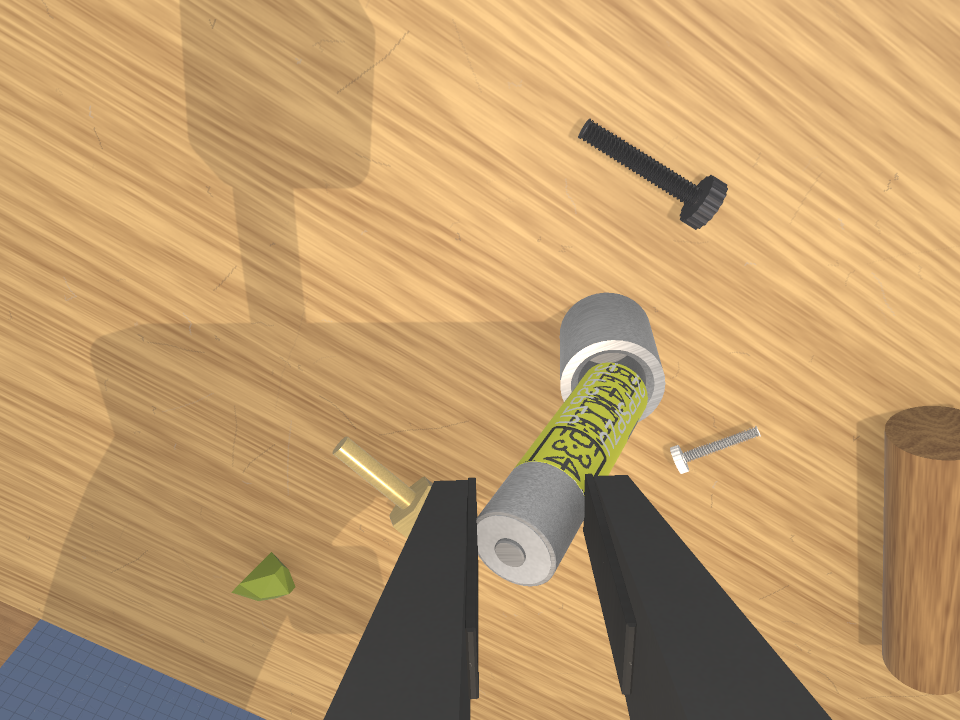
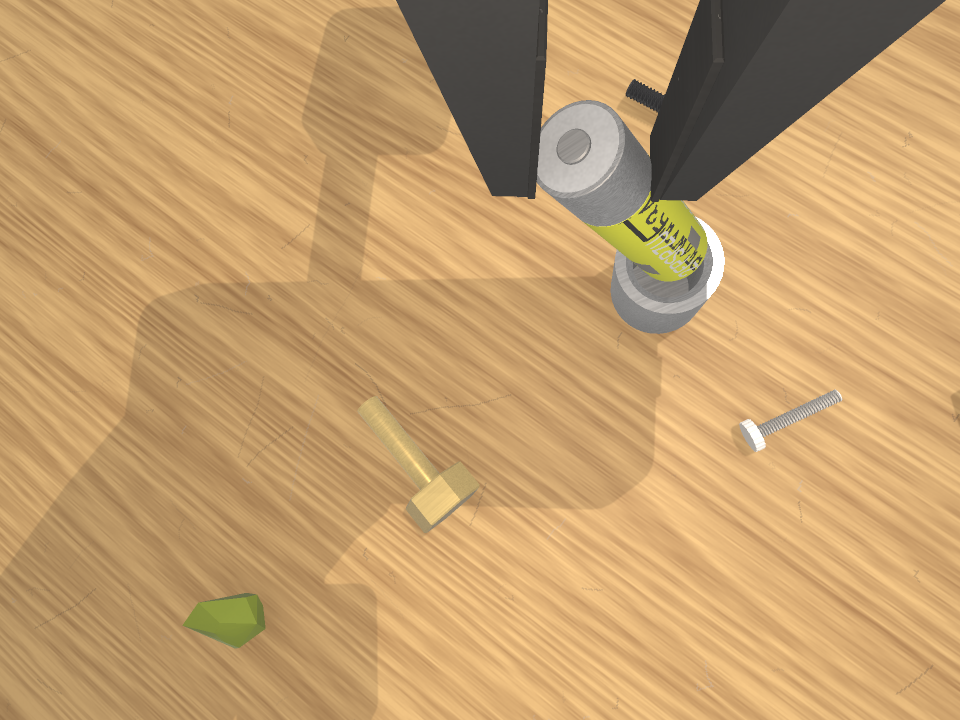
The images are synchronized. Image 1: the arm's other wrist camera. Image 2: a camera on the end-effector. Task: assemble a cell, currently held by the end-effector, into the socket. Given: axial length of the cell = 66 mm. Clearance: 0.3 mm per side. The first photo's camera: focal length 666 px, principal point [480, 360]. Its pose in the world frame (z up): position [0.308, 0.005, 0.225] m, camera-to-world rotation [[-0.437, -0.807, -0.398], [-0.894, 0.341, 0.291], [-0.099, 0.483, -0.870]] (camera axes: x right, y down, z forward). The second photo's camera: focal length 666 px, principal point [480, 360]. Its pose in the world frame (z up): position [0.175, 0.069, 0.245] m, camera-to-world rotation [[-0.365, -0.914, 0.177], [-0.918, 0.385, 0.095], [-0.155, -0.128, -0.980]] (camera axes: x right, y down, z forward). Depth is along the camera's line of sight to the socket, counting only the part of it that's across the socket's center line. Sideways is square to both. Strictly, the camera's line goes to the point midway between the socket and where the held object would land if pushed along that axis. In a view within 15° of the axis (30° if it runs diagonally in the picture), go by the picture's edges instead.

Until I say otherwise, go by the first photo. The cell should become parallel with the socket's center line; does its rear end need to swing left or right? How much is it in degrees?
21 degrees right

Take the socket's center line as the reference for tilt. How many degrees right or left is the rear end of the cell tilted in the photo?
21° left.

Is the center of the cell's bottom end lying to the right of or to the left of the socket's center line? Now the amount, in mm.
0.3 mm right

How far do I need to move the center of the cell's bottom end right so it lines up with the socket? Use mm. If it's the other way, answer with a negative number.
-0.3

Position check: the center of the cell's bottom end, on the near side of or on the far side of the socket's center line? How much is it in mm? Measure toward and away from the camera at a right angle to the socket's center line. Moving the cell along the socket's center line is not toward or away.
1.9 mm to the near side
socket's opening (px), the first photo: [612, 386]
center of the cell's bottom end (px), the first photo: [614, 392]
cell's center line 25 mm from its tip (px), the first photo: [582, 441]
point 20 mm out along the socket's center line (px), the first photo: [618, 426]
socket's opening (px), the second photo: [668, 261]
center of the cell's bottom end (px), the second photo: [671, 247]
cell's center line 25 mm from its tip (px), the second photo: [642, 217]
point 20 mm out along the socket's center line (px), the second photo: [679, 239]
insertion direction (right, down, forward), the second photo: [0.16, 0.13, 0.98]
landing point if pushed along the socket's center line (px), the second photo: [668, 254]
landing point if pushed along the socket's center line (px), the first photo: [612, 380]
